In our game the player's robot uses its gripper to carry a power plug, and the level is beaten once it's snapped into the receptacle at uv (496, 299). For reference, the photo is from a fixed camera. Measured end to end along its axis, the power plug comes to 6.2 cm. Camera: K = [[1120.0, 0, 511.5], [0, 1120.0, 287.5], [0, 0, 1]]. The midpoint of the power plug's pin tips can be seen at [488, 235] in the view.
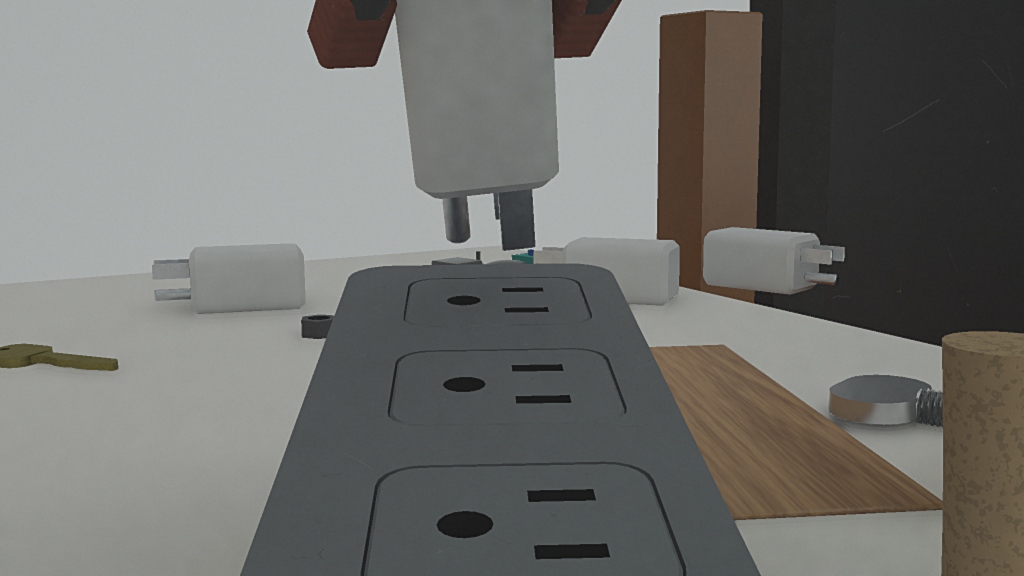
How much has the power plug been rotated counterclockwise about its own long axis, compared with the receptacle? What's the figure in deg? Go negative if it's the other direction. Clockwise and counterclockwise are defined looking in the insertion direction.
3.9

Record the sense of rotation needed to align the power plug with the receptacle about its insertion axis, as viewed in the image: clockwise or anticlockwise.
clockwise

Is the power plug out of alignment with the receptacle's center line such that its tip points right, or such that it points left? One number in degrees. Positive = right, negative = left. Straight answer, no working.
3.7

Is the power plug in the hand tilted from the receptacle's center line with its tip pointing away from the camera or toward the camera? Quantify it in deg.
15.3° away

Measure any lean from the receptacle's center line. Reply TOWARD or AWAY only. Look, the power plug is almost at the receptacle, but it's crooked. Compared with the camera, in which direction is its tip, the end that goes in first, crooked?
AWAY

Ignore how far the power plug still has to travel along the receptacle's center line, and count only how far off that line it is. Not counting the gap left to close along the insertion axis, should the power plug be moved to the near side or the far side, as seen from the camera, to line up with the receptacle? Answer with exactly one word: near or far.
near

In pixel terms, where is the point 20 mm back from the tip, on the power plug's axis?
[480, 141]

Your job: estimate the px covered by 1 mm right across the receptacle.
5.5

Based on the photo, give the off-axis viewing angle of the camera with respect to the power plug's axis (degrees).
61.3

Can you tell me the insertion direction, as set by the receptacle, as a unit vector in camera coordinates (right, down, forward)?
[0.00, 0.96, 0.28]

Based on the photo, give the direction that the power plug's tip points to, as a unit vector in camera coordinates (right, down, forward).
[0.06, 0.85, 0.52]

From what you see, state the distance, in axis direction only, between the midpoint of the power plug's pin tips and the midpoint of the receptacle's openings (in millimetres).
7.5

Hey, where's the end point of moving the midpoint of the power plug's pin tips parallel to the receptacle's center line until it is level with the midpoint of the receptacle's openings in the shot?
[489, 272]
